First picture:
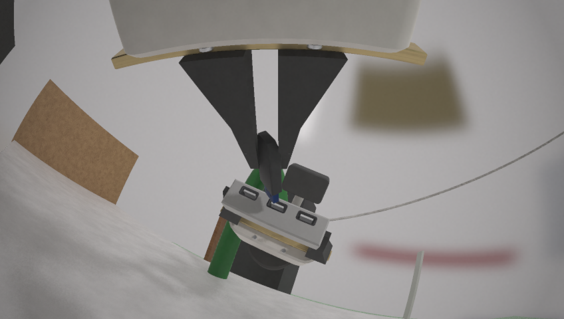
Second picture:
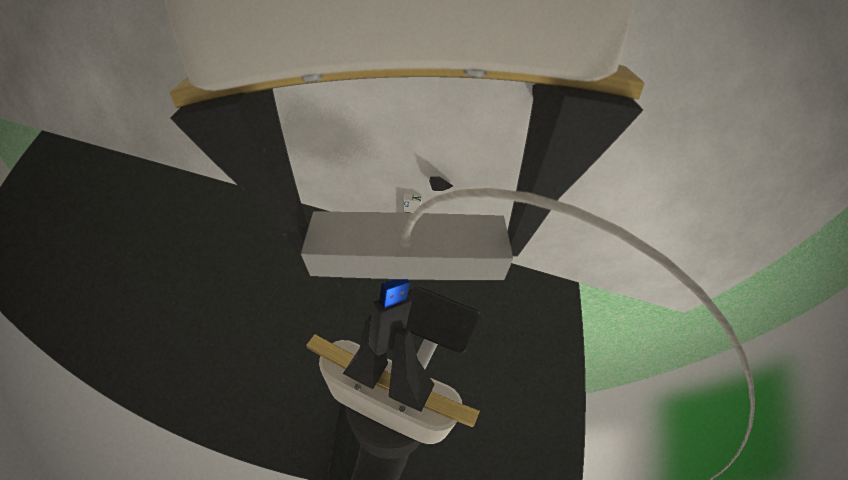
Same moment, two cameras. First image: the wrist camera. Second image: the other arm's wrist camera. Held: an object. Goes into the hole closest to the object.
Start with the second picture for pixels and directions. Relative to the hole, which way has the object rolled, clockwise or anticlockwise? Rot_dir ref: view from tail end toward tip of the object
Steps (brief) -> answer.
Across its tip, its midline runs from [383, 286] to [407, 278]
Matched to the hole, that would run from [382, 280] to [410, 283]
So it's rolled about 34° clockwise
Final answer: clockwise
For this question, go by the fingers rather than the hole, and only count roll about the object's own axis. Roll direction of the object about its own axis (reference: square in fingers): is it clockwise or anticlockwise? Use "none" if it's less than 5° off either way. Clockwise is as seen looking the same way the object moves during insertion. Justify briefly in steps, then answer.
Across its tip, its midline runs from [383, 286] to [407, 278]
Square in the fingers, that would run from [389, 290] to [402, 274]
So it's rolled about 31° anticlockwise
Final answer: anticlockwise
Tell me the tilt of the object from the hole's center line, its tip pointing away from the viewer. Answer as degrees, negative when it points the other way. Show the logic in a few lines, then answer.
Tip at [396, 282]
50 mm back along its center line: [384, 347]
If it were straight, that would be at [399, 329]
The difference has a component of 18.9 px toward the viewer
At about 1.68 px/mm, that's 18.9 / 1.68 = 11.2 mm
Its tail end leans asin(11.2 / 50) = 13° that way, so its tip points away from the viewer
Final answer: 13
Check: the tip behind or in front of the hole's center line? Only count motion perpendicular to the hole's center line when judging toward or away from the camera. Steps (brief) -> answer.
The second picture: tip at [396, 282], hole at [406, 267]
The first picture: tip at [272, 196], hole at [276, 205]
Let g be the gap along the axis, d the offset away from the second picture's camera, and s the offset to the right in the second picture
s ≈ -4.6 mm
In the second picture it looks 6.1 mm out along the axis: 0.57 g - 0.82 d - 0.03 s = 6.1
In the first picture it looks -3.2 mm across the axis (right is positive): -0.52 d + 0.86 s = -3.2
Solving: g = 8.4 mm, d = -1.5 mm
Final answer: in front
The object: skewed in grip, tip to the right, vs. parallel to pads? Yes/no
yes
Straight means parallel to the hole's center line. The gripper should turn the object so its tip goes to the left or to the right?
So the tip goes to the left.
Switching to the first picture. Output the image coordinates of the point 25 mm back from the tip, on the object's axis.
[269, 171]
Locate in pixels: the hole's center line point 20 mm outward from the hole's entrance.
[276, 195]
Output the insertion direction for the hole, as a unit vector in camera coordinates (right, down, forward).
[-0.01, 0.52, 0.85]
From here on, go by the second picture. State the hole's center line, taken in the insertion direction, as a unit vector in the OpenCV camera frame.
[0.03, -0.63, -0.77]
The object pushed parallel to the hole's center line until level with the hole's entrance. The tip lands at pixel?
[395, 271]
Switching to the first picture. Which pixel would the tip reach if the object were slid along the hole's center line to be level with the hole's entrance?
[272, 201]
